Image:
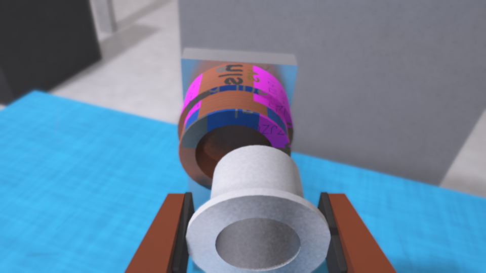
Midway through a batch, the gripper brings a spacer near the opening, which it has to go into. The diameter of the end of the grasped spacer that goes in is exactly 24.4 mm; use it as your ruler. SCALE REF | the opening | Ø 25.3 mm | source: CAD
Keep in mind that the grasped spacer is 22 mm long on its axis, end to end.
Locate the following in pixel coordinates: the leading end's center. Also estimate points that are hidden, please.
[256, 179]
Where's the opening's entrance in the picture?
[234, 157]
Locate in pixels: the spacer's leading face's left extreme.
[213, 179]
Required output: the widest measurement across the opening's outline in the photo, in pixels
79
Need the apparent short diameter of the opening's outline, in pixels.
59
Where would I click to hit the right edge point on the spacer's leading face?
[299, 180]
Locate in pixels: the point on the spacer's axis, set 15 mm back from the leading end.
[257, 221]
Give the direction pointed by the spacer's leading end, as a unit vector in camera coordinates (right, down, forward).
[0.02, -0.57, 0.82]
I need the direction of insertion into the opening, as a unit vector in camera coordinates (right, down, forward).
[0.01, -0.60, 0.80]
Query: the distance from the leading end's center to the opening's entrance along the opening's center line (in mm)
12.9
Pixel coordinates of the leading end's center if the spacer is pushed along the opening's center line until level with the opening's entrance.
[255, 150]
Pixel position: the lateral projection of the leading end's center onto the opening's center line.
[233, 186]
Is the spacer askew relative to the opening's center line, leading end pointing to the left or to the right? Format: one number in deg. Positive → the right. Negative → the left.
+1
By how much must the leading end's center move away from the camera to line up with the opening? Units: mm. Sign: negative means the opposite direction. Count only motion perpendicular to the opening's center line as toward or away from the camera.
+2.7
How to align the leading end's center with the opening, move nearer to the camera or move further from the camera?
Further
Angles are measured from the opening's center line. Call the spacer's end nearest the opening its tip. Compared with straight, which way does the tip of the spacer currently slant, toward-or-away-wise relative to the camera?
Away from the camera
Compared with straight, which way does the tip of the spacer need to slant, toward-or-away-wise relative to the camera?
Toward the camera
